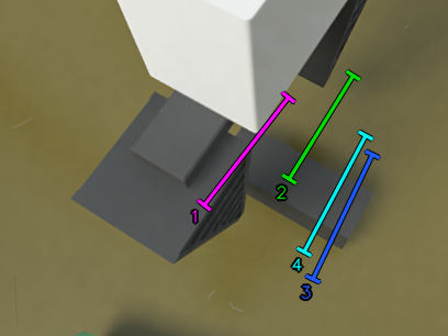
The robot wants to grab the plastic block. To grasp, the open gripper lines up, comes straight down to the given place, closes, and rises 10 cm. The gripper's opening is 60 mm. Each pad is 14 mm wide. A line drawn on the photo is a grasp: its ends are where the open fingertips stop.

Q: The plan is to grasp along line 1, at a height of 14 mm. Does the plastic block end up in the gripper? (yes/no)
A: yes
